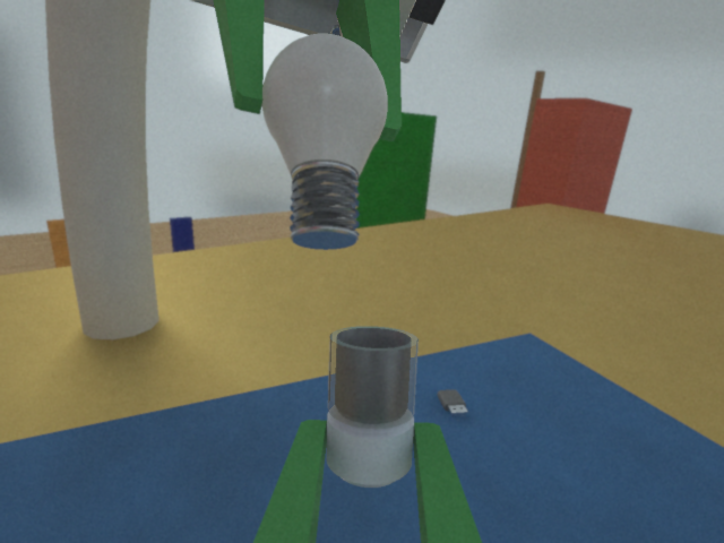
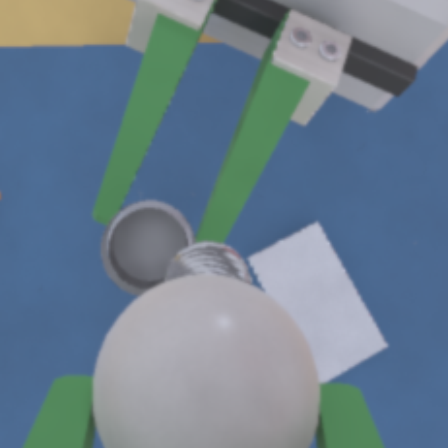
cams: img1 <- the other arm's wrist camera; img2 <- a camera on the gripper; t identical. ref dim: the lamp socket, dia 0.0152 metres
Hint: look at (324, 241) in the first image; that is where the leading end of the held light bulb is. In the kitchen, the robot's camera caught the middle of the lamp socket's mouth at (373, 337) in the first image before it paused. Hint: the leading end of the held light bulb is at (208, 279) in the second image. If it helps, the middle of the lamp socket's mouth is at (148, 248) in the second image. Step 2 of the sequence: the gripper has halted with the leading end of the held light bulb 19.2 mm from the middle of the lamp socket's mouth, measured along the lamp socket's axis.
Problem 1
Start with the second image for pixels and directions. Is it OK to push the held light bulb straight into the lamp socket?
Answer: No. Swing the held light bulb's rear end 4° to the right and 18° toward the top of the picture, pivoting on its leading end. Shift the held light bulb 10 mm to the left and 4 mm toward the top of the picture. Then push it straight in.
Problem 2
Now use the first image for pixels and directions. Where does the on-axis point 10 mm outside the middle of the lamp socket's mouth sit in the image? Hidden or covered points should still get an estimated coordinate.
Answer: (375, 288)
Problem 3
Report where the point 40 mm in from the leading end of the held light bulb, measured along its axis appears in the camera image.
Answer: (325, 66)
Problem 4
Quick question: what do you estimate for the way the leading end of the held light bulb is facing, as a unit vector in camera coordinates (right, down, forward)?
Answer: [0.01, 0.98, -0.21]
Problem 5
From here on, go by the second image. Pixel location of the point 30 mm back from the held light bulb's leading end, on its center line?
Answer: (205, 387)
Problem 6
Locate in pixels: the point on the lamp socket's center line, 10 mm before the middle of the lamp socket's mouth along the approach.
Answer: (147, 252)
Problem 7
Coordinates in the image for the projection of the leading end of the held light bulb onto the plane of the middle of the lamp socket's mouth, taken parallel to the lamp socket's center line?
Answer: (200, 268)
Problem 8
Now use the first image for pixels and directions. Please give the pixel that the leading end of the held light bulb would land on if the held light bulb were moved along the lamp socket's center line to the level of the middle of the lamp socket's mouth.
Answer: (322, 335)
